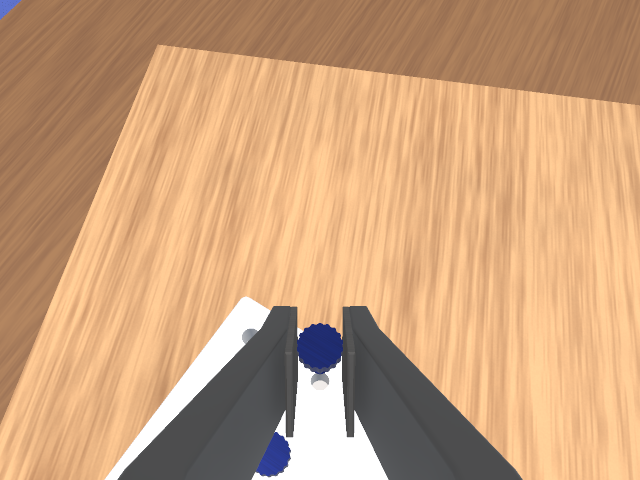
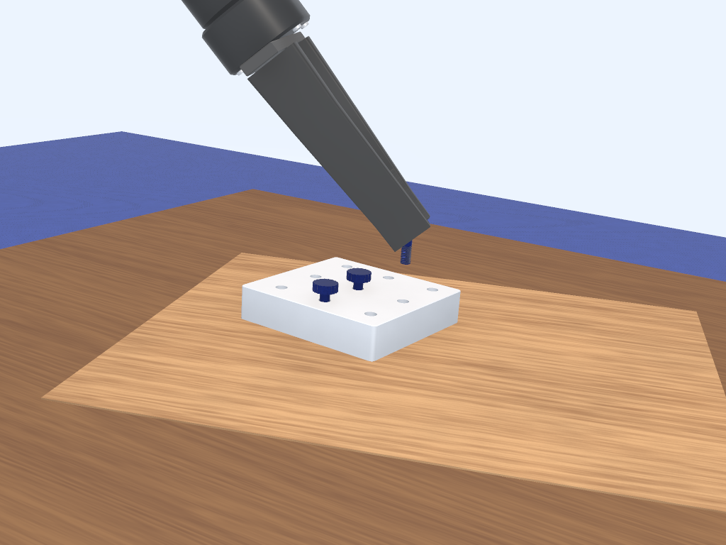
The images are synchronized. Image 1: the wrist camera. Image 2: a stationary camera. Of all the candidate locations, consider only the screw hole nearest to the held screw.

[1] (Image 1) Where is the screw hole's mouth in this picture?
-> (320, 381)
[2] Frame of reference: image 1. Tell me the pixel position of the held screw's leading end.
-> (320, 366)
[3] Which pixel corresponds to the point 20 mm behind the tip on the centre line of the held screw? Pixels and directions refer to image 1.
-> (320, 348)
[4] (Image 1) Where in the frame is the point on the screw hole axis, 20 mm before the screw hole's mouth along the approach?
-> (320, 366)
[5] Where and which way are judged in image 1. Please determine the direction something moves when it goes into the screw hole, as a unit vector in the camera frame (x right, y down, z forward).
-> [0.00, 0.47, 0.88]
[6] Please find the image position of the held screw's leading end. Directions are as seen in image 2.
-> (405, 263)
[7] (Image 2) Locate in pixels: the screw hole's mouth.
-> (403, 301)
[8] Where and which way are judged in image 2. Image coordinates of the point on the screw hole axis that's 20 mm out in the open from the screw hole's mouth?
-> (405, 267)
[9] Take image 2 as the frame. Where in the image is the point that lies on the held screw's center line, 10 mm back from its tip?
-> (406, 246)
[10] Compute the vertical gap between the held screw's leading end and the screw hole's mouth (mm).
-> 22.4 mm
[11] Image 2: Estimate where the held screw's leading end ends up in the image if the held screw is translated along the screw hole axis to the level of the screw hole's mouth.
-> (402, 301)
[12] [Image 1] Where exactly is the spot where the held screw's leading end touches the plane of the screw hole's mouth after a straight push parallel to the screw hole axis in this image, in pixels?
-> (320, 382)
